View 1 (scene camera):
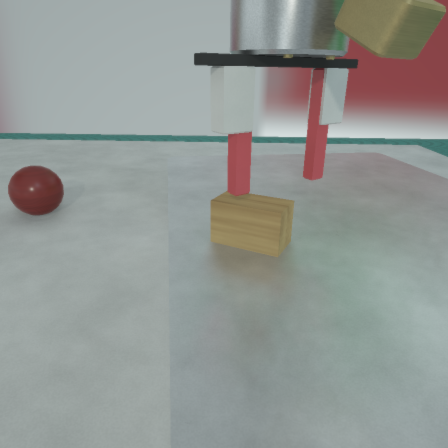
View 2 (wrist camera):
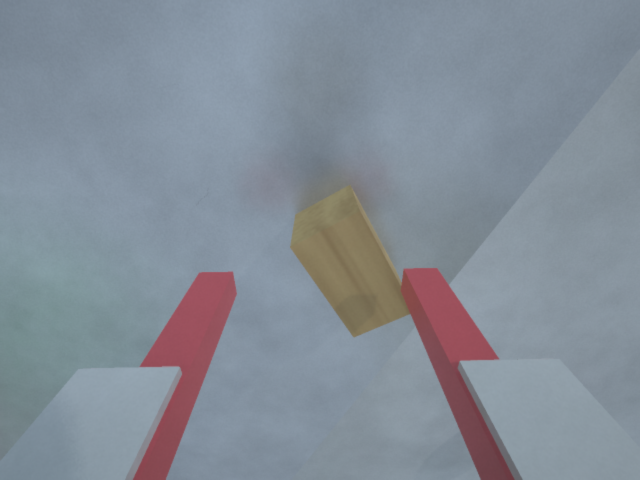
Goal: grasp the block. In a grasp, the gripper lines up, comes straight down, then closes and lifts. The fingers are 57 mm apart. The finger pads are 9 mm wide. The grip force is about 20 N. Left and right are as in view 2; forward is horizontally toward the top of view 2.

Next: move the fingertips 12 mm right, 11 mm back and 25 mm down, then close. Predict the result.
It's held firmly, and lifts cleanly.

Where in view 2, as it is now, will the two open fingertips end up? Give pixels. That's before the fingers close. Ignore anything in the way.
(281, 267) and (411, 265)

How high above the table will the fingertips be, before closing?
18 mm

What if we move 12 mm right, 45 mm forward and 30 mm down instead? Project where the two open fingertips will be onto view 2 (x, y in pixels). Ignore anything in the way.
(272, 130) and (428, 128)

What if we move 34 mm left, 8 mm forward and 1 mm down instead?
(130, 259) and (301, 256)

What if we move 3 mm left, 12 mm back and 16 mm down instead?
(243, 282) and (381, 279)
